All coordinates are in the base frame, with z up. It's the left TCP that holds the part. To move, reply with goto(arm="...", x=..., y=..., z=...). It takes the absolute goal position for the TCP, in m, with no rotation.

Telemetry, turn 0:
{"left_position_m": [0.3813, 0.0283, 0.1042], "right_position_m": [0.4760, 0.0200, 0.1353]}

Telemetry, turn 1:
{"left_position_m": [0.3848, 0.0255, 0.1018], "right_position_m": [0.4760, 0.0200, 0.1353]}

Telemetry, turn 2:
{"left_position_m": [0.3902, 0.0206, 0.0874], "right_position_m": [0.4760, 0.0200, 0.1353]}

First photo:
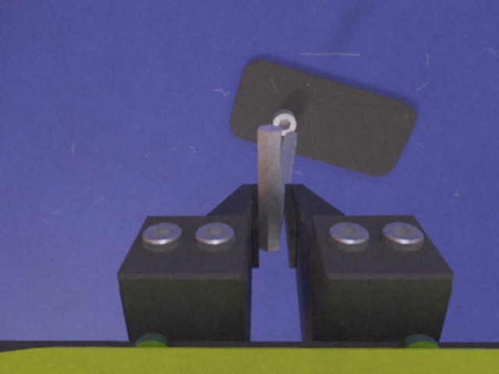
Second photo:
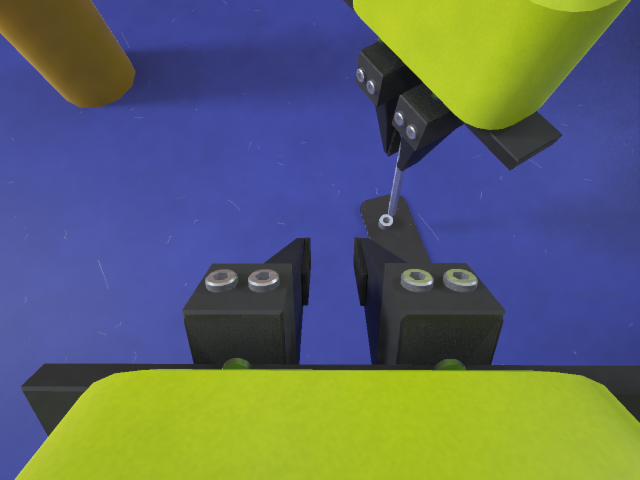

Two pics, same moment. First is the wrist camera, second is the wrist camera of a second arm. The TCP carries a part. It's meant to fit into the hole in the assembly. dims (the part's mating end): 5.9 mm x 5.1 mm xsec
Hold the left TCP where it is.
goto(arm="left", x=0.3902, y=0.0206, z=0.0874)

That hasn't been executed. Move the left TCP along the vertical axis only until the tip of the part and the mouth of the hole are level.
goto(arm="left", x=0.3902, y=0.0206, z=0.0707)

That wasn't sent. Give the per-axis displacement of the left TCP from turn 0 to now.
[0.0089, -0.0077, -0.0168]
